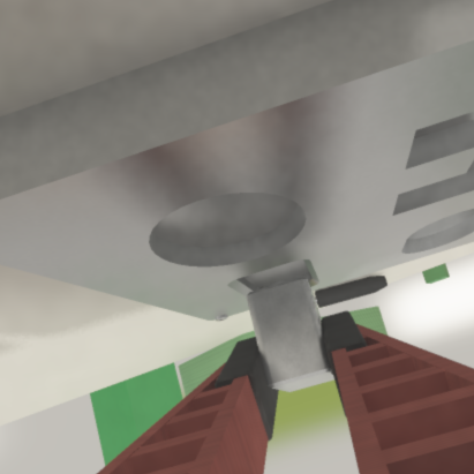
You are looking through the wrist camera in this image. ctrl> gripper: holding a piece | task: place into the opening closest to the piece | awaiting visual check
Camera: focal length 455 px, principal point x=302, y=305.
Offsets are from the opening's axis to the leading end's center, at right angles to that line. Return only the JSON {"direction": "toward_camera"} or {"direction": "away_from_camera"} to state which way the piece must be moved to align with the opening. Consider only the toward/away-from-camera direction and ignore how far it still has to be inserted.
{"direction": "toward_camera"}

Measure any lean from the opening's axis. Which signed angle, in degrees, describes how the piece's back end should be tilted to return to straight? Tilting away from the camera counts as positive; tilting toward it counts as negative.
+5°

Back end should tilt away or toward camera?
away

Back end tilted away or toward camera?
toward
